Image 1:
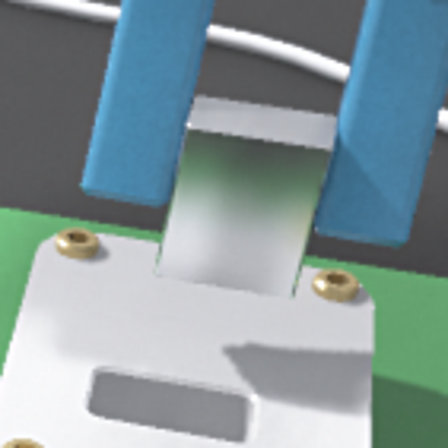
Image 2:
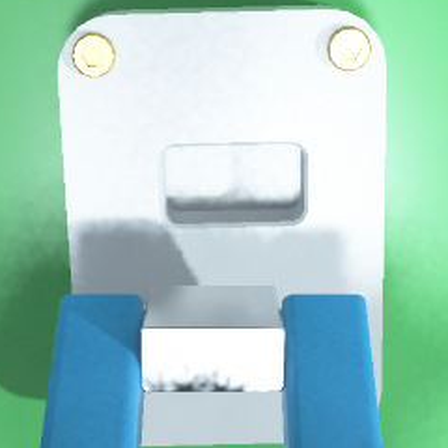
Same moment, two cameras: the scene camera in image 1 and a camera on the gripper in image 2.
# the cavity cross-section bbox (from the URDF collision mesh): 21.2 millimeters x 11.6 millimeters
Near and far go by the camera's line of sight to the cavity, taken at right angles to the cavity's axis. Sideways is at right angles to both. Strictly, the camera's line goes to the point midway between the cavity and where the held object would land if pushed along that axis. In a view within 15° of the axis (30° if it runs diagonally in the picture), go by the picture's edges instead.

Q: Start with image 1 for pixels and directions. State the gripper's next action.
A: Shift the gripped piece 2.6 mm left and 16.8 mm toward the camera. Then push it straight in.
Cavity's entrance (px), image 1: (172, 403)
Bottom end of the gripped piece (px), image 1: (225, 272)
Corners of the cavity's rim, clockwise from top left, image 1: (96, 365), (257, 394), (251, 443), (86, 412)
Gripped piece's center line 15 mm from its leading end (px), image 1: (248, 176)
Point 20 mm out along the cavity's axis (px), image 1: (203, 277)
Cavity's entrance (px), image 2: (233, 185)
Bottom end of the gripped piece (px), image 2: (213, 314)
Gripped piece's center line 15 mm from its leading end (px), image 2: (212, 342)
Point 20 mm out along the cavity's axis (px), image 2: (234, 212)
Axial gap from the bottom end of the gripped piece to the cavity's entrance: 11.5 mm
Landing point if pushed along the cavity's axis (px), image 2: (213, 293)
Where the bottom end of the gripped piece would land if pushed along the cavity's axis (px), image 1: (207, 342)
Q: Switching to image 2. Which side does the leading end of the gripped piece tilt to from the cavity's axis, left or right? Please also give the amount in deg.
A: Left, 0.3°
